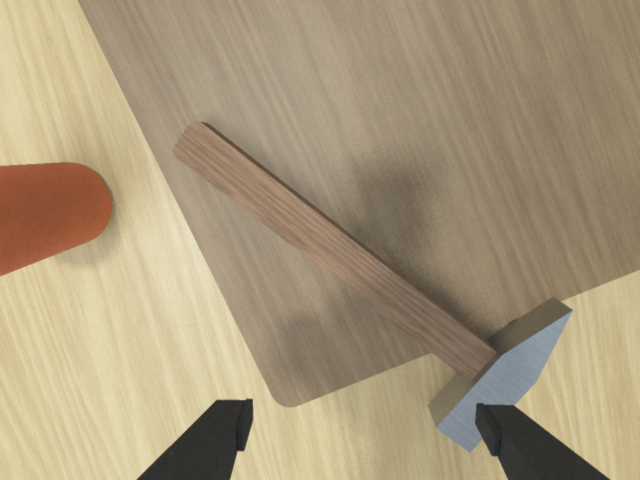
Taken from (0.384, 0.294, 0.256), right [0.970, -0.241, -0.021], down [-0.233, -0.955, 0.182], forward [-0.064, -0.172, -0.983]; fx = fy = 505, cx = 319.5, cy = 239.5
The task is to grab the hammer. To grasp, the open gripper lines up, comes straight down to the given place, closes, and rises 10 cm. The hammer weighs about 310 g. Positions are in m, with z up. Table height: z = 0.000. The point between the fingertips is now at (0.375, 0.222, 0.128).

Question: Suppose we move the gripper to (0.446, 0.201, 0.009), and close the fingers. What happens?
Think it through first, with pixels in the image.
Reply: Open fingertips: (434, 296) and (555, 298)
Their height above the table: 0.009 m
Way in: a finger hits the hammer at (570, 312).
Answer: A finger hits the hammer on the way in.
